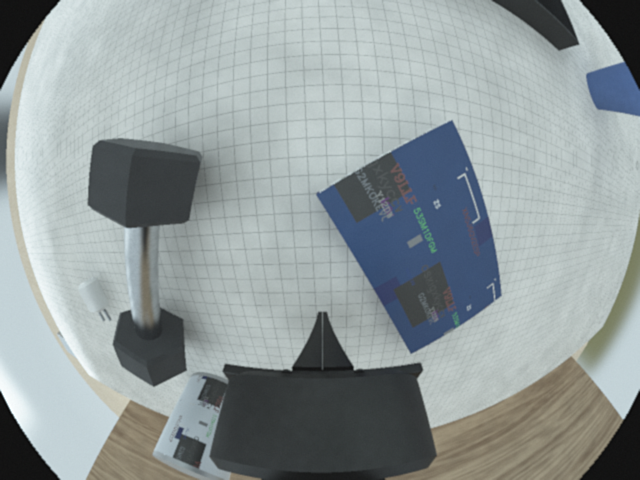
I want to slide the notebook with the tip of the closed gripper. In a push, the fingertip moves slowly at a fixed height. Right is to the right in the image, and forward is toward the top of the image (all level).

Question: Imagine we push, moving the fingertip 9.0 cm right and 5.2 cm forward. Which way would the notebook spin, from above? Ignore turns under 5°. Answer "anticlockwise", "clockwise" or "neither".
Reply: neither
